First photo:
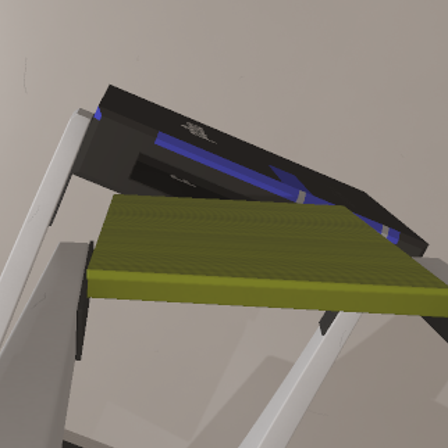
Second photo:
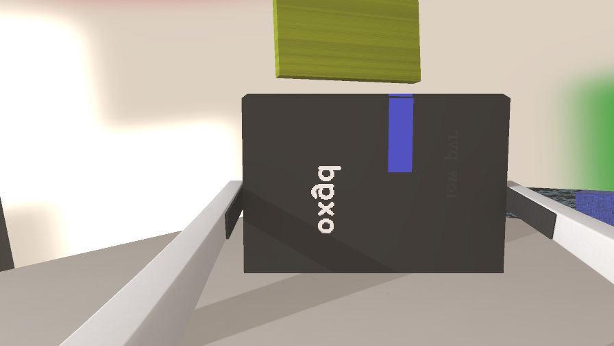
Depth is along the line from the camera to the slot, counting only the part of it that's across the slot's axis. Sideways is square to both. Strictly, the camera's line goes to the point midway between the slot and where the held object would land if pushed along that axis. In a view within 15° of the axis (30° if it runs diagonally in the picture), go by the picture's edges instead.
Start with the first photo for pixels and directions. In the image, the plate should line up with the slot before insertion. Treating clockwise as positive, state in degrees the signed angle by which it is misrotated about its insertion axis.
-20.1°
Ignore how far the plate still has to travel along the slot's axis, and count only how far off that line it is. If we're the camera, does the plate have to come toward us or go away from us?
away from us
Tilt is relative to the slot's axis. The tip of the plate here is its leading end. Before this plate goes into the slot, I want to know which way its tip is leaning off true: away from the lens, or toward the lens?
Away from the lens
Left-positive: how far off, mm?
3 mm
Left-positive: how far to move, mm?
-3 mm
